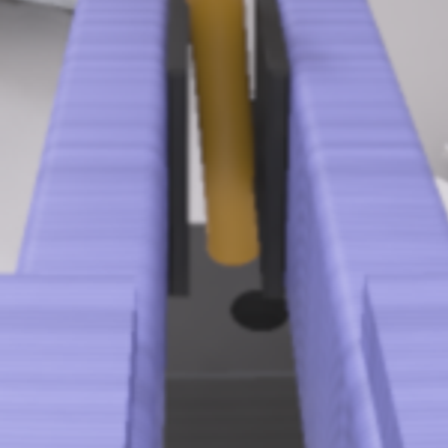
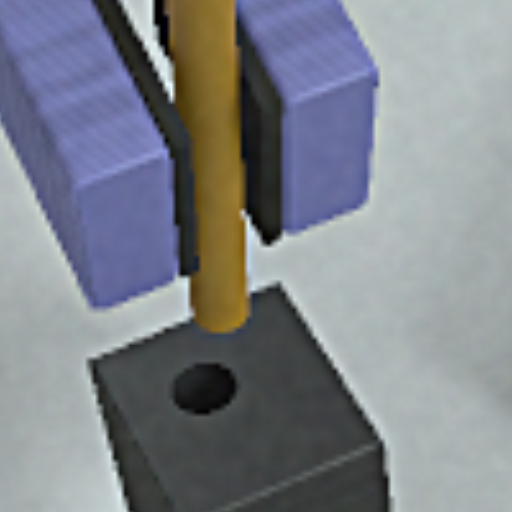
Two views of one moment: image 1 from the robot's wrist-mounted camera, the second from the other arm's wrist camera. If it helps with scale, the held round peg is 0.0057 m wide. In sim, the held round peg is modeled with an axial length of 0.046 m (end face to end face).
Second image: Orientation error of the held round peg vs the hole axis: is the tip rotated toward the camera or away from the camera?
Away
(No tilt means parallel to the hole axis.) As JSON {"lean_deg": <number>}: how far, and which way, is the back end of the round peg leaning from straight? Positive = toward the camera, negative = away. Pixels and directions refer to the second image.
{"lean_deg": 2}
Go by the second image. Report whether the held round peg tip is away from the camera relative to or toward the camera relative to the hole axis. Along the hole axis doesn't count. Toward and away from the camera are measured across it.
Away
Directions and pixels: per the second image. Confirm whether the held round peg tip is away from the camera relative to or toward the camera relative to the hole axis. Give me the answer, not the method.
Away
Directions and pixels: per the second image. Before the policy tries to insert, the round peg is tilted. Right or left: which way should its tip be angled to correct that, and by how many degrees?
Right, 5 degrees
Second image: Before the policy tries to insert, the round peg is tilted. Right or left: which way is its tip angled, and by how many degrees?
Left, 5 degrees
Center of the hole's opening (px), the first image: [260, 310]
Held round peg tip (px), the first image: [234, 253]
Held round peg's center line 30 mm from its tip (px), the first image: [217, 16]
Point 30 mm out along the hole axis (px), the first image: [269, 97]
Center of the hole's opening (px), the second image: [204, 388]
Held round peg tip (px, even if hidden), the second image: [220, 315]
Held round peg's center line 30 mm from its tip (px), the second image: [205, 78]
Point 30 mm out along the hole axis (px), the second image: [158, 166]
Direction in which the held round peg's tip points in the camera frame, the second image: [0.01, 0.51, 0.86]
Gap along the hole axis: 8.9 mm
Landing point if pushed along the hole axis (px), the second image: [231, 376]
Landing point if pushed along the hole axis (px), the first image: [233, 310]
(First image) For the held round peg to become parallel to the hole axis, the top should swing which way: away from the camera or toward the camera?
Toward
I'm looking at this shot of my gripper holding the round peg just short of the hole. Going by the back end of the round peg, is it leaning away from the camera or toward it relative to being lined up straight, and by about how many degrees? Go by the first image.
Away from the camera, 3°
